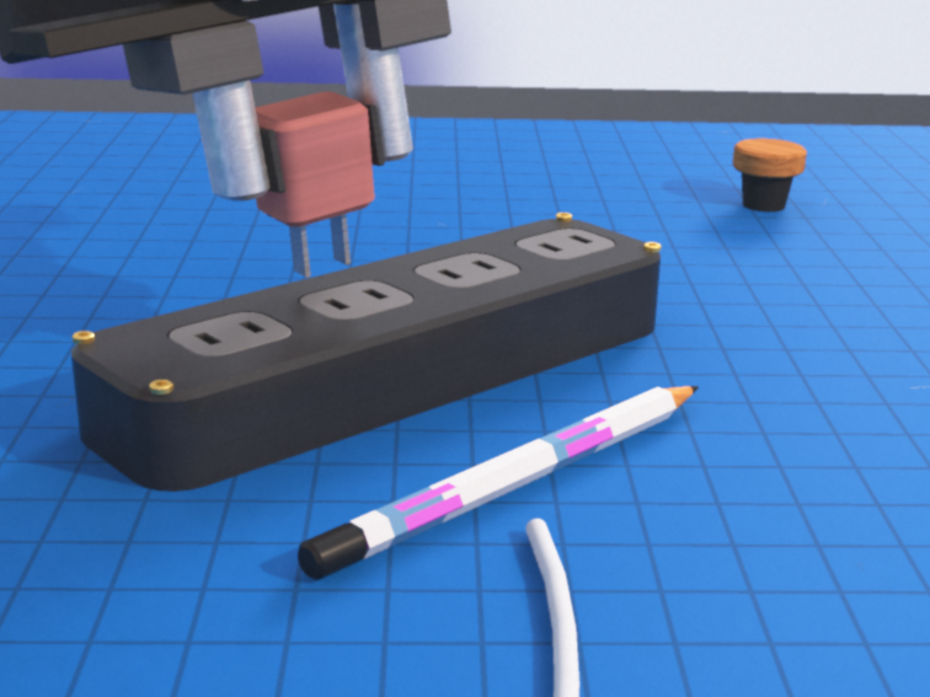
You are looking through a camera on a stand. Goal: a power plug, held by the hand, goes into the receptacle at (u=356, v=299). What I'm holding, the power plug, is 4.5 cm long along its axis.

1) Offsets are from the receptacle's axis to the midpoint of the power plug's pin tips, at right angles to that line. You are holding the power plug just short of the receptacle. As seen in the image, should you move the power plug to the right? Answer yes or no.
Yes
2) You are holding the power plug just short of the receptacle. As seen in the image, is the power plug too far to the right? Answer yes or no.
No
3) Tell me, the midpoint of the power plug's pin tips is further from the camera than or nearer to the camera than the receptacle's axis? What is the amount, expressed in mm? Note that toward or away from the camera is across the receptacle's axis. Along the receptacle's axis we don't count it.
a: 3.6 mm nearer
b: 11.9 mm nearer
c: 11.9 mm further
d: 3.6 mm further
c
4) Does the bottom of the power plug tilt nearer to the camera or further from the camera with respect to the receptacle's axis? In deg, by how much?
further, 3°
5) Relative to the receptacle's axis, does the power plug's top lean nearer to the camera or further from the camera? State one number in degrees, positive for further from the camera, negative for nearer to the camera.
-3
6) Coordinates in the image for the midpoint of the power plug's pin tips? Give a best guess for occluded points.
(322, 268)
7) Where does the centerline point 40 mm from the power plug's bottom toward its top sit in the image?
(308, 124)
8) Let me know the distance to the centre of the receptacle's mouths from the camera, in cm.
37.2 cm
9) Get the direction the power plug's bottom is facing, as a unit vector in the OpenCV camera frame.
[0.04, 0.88, 0.48]
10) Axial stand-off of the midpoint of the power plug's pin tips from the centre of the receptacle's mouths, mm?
4.5 mm
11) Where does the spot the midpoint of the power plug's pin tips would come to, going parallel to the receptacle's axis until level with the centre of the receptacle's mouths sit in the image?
(322, 284)
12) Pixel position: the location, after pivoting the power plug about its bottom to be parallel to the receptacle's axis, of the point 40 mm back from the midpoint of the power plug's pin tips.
(318, 121)
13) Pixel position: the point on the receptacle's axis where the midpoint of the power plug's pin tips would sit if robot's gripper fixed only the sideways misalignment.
(355, 283)
